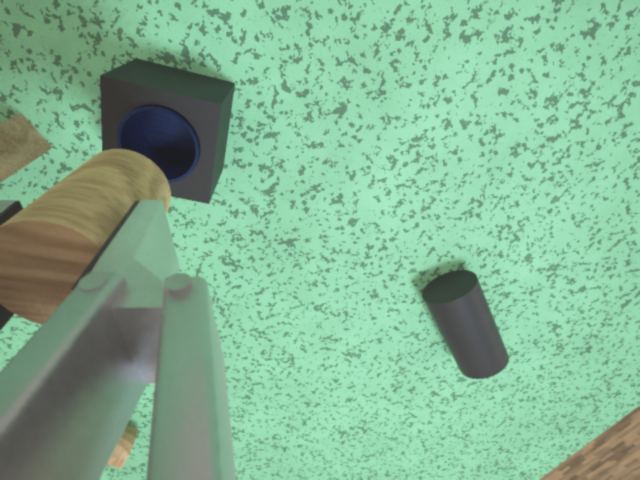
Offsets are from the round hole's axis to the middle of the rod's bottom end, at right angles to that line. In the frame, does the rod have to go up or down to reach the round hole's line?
It has to go up in the frame.
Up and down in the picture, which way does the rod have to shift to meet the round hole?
Up
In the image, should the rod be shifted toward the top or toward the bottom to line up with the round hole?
Toward the top
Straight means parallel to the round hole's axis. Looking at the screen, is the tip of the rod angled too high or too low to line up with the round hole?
Too low
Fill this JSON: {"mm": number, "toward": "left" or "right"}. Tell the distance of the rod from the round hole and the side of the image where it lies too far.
{"mm": 2, "toward": "left"}
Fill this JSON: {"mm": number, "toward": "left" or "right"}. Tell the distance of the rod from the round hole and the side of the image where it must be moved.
{"mm": 2, "toward": "right"}
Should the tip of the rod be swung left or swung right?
It should be swung right.
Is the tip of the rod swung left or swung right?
It's swung left.
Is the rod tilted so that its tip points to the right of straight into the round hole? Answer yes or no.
no
